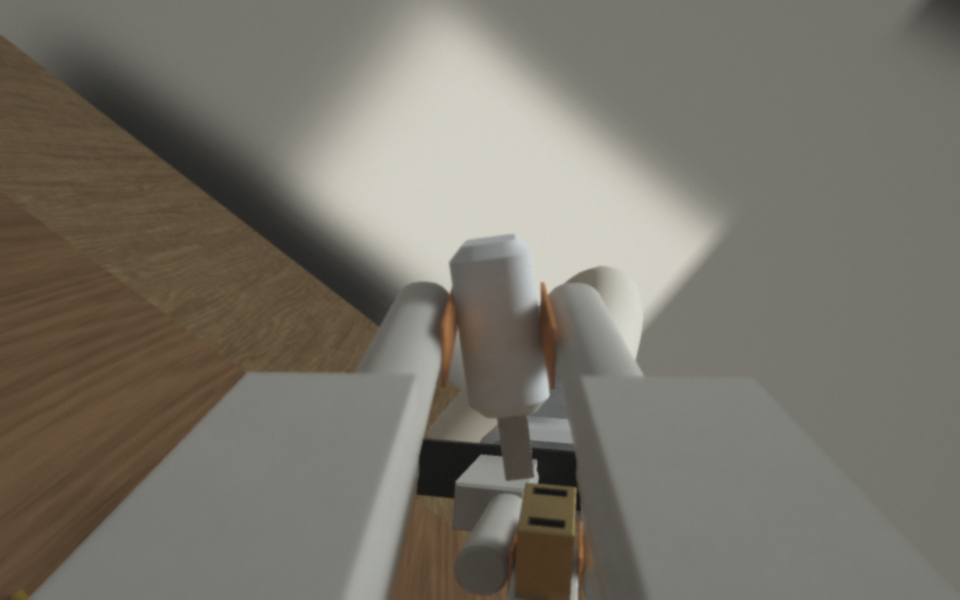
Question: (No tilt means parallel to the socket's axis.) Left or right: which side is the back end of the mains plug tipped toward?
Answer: Left
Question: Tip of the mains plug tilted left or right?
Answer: Right
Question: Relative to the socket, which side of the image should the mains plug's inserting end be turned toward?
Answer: Left
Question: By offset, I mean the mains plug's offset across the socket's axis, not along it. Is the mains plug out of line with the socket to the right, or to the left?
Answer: left
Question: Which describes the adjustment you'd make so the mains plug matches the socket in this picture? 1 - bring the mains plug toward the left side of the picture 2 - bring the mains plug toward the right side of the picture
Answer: 2
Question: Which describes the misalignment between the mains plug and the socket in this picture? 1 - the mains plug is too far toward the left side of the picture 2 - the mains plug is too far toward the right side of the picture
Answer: 1
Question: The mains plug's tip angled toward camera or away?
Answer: toward
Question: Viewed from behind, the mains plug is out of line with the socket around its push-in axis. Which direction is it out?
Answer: Counterclockwise
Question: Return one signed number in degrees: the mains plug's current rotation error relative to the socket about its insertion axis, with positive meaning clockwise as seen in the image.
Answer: -7
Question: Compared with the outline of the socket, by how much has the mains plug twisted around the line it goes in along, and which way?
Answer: Anticlockwise, 7°.
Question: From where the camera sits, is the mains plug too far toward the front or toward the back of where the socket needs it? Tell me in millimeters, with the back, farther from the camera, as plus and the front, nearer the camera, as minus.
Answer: +3.4 mm
